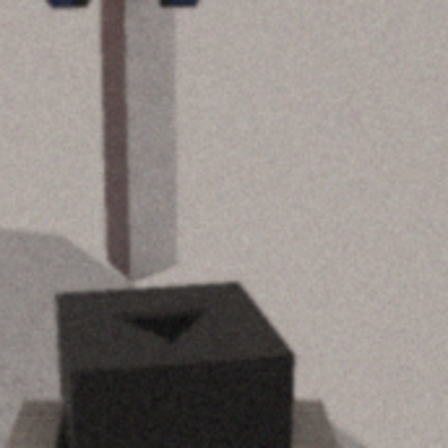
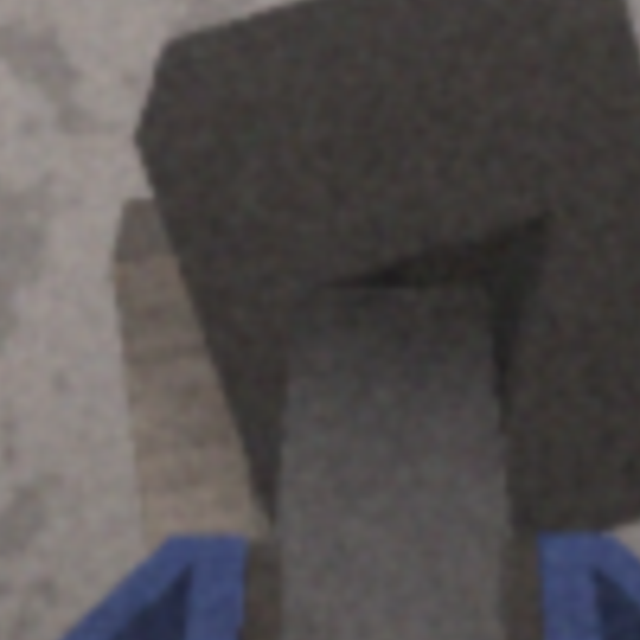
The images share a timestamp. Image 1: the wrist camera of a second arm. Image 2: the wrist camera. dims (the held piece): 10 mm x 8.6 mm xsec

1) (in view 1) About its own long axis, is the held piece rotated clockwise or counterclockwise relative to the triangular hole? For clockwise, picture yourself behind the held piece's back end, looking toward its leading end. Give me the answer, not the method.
clockwise

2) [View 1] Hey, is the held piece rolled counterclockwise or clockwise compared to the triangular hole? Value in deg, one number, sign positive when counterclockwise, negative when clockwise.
-18

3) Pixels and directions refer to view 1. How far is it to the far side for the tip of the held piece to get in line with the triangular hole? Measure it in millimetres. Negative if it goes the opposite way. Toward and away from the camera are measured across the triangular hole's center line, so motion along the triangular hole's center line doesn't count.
-2

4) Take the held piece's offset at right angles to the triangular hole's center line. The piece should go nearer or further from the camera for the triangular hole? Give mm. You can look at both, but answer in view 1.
Nearer, 2 mm.

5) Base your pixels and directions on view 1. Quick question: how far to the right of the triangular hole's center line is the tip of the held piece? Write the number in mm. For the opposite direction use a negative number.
-3

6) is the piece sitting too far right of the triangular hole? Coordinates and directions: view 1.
no

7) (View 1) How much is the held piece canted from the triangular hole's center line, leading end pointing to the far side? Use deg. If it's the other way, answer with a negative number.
0

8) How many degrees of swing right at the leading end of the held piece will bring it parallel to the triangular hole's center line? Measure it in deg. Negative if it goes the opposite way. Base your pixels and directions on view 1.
0
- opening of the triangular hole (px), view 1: (164, 321)
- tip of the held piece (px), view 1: (138, 271)
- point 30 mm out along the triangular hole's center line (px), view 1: (161, 101)
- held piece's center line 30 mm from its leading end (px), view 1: (134, 48)
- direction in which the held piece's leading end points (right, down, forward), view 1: [0.01, 0.96, 0.30]
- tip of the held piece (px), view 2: (392, 336)
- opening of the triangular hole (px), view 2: (457, 313)
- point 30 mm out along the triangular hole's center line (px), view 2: (471, 520)
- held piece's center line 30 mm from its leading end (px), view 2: (392, 560)
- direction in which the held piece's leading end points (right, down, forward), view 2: [0.00, -0.27, 0.96]
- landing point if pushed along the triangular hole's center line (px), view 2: (392, 297)
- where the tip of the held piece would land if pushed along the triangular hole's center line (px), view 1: (139, 318)

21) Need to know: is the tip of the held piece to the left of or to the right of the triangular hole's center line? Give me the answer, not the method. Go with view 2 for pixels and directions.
left

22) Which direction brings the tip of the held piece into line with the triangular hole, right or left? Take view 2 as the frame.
right

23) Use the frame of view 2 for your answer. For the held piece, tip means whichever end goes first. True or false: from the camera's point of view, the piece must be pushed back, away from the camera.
True

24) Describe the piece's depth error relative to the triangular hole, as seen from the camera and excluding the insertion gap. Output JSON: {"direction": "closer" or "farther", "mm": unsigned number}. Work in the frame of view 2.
{"direction": "closer", "mm": 1}
